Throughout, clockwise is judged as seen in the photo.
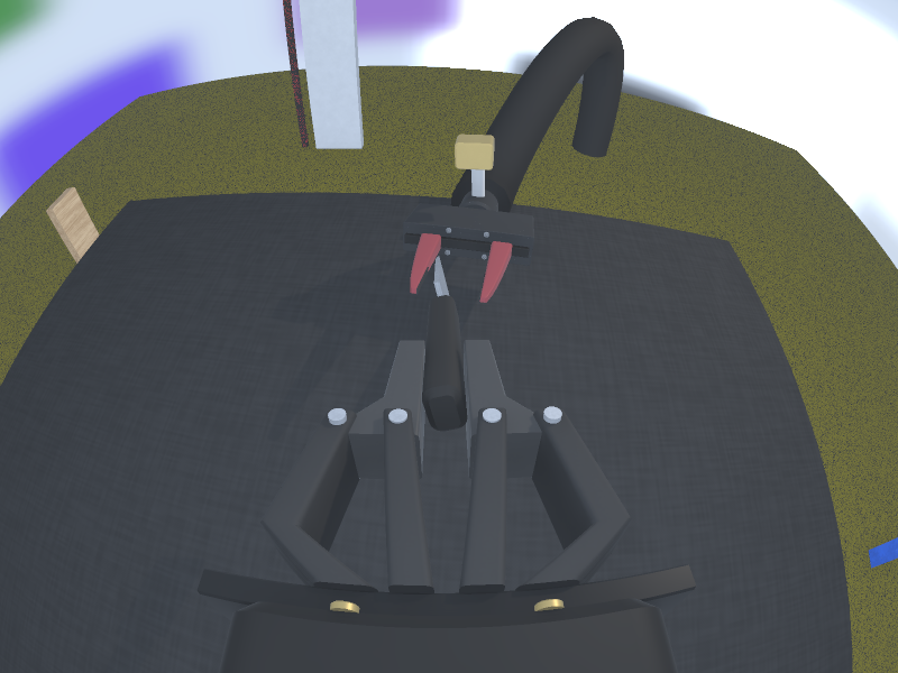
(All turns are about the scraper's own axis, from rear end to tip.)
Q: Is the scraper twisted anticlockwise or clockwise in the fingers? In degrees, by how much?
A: Anticlockwise, 13°
